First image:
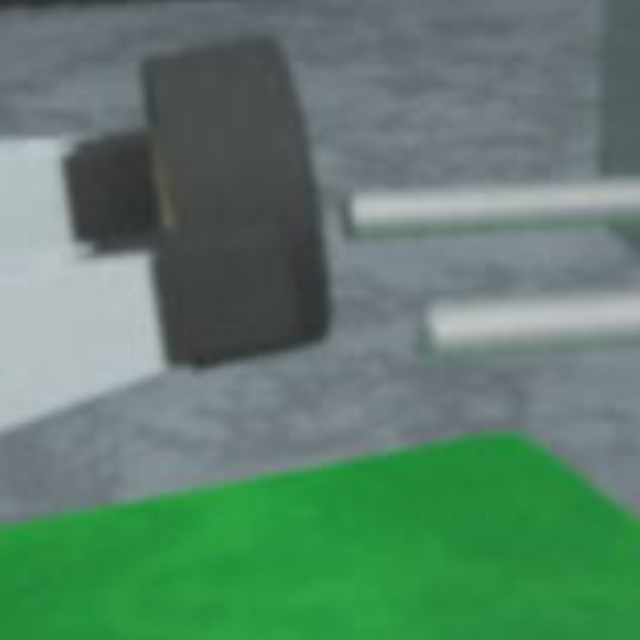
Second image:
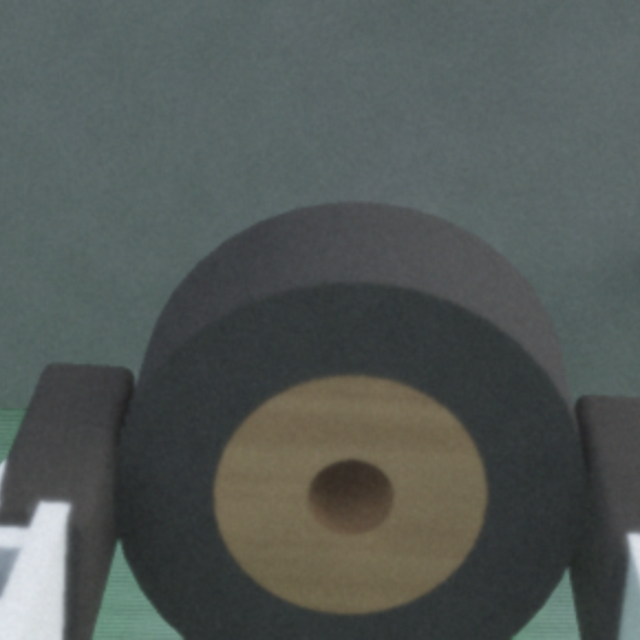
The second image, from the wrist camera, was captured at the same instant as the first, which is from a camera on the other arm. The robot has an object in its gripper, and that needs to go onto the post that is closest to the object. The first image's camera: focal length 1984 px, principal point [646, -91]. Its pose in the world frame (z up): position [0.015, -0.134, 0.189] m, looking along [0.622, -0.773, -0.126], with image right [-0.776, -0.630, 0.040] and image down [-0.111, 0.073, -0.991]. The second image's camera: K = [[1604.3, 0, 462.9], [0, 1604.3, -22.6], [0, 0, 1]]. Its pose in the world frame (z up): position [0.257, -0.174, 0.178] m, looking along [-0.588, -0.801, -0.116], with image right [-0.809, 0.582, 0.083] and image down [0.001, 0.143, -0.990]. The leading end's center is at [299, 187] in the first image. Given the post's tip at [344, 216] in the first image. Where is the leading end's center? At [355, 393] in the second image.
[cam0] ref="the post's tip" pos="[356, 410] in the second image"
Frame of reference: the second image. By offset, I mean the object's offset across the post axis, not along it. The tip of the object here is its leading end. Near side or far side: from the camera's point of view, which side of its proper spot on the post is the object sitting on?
Near side
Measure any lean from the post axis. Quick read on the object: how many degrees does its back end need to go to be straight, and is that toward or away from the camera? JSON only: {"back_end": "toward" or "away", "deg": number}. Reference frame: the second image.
{"back_end": "toward", "deg": 9}
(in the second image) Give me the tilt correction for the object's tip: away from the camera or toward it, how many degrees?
Away from the camera, 9°
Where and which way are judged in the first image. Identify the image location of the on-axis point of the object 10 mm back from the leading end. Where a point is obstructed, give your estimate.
[212, 204]
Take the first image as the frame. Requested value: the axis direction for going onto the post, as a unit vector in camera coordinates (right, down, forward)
[0.94, 0.00, 0.33]
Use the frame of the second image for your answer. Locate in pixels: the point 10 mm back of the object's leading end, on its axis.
[352, 459]
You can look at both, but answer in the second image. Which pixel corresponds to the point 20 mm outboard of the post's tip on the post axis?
[357, 512]
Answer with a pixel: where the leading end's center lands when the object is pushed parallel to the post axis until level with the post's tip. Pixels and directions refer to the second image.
[354, 370]
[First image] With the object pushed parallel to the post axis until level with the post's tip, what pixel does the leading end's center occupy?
[344, 185]
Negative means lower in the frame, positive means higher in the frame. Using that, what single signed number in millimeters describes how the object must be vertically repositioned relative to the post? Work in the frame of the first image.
-4 mm
